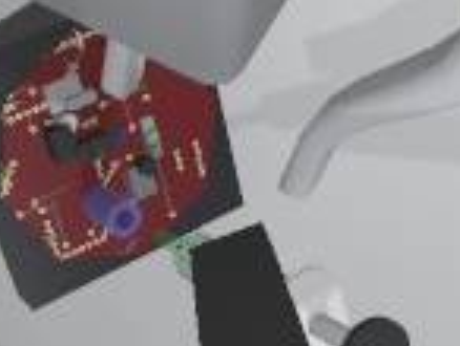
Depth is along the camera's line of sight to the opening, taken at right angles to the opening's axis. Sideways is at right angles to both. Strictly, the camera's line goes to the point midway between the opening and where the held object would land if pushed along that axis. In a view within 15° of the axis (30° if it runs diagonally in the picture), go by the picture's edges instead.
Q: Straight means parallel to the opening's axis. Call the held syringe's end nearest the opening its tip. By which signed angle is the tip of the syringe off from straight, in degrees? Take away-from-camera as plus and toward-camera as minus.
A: +5°
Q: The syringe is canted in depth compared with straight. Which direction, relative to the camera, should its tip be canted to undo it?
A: Toward the camera
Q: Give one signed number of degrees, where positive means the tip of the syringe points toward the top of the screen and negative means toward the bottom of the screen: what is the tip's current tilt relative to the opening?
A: -2
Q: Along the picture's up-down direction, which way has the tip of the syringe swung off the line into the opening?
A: Downward
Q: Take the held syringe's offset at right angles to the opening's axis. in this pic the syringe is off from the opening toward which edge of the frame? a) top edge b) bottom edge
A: a
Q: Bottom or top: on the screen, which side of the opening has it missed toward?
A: top
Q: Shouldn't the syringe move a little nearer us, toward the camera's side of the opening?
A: Yes
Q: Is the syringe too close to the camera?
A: No.
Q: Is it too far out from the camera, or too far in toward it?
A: Too far out from the camera, 2 mm.
